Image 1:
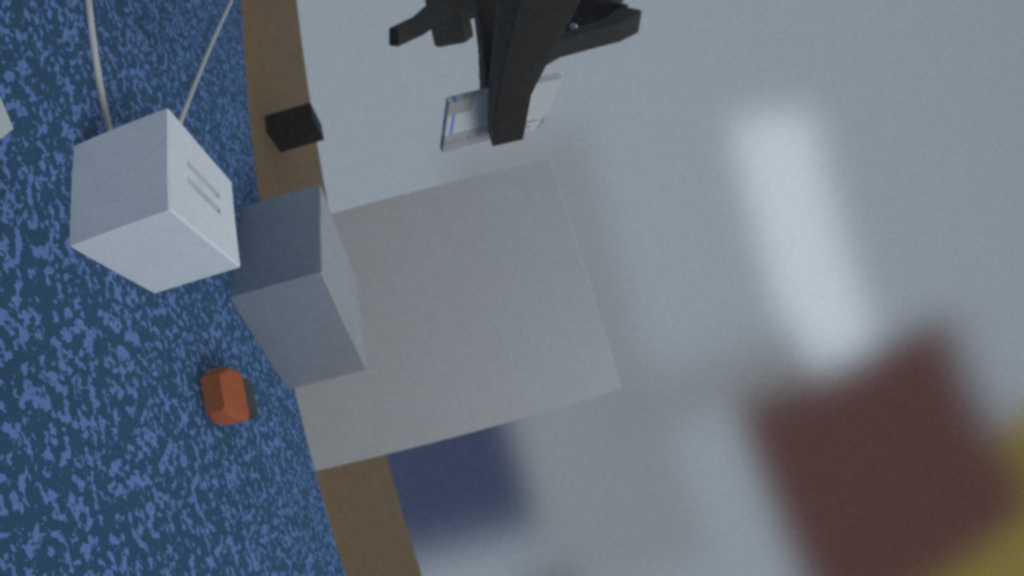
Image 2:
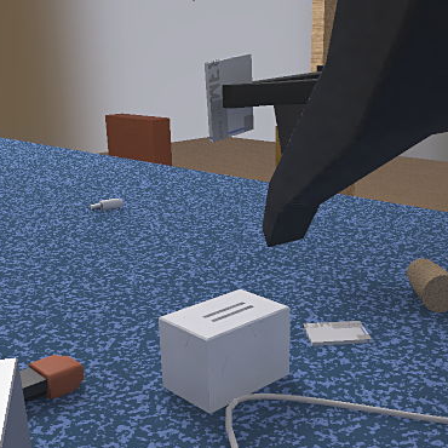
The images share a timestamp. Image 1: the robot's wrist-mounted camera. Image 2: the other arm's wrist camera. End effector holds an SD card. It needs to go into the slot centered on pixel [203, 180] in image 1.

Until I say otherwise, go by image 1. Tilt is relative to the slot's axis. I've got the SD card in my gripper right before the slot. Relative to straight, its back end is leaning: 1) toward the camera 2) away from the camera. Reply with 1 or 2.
2
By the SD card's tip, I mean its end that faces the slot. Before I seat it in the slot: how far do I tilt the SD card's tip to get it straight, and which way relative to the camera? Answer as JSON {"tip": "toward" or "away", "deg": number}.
{"tip": "away", "deg": 10}
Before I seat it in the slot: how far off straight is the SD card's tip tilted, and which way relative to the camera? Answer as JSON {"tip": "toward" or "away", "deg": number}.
{"tip": "toward", "deg": 10}
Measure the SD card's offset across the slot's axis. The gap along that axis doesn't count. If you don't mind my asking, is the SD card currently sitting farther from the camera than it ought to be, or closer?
closer
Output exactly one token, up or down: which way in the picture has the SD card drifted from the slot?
down
